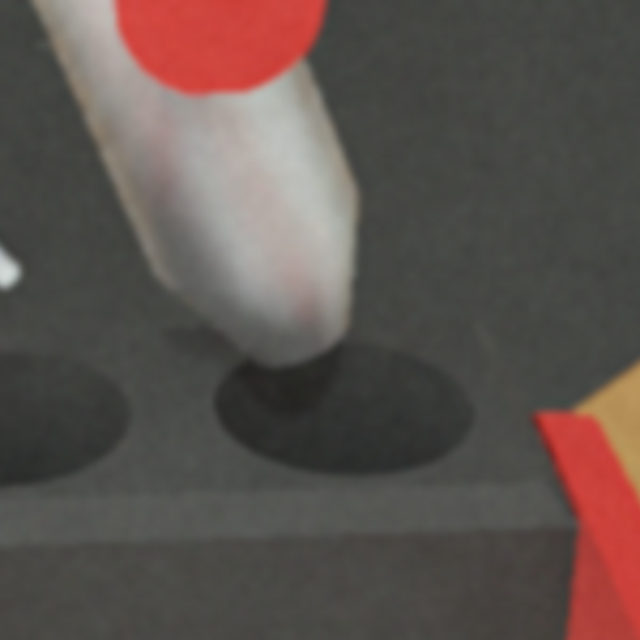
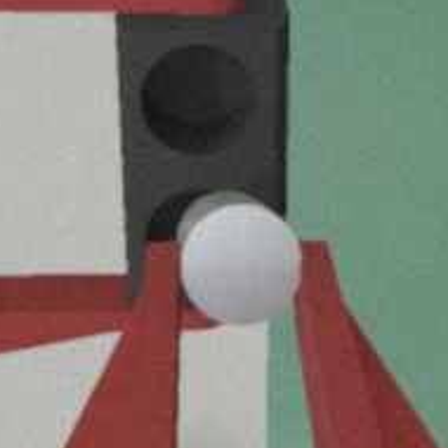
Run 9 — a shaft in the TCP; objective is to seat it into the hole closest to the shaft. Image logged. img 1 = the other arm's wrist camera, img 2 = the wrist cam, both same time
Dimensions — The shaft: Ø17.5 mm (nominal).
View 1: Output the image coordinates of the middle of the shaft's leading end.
[299, 336]
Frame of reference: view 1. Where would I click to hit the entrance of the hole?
[343, 405]
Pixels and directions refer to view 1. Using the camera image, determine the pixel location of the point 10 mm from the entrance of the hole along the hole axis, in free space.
[348, 297]
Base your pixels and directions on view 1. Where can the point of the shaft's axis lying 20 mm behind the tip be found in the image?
[212, 129]
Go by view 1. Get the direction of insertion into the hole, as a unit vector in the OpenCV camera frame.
[0.01, 0.91, 0.41]
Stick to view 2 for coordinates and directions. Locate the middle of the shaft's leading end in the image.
[223, 234]
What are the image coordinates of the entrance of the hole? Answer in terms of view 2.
[201, 239]
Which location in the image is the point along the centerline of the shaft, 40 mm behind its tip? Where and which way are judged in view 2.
[240, 263]
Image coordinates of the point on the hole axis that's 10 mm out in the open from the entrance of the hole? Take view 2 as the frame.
[201, 266]
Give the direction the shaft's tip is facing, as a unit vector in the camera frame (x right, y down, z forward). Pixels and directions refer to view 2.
[-0.05, 0.02, 1.00]
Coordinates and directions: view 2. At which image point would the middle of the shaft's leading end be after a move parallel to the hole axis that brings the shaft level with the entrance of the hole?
[222, 224]
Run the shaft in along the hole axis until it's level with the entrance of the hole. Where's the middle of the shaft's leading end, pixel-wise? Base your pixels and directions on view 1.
[297, 380]
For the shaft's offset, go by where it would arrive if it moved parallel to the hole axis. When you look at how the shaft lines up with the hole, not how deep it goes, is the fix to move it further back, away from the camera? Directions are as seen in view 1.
No
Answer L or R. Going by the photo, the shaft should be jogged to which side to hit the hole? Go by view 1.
R
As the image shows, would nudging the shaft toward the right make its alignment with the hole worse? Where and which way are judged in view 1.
No
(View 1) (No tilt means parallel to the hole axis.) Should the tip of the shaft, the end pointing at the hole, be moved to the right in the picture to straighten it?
No
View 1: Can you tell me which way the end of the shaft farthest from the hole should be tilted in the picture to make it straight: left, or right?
Right
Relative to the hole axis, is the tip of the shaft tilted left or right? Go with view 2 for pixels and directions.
Left
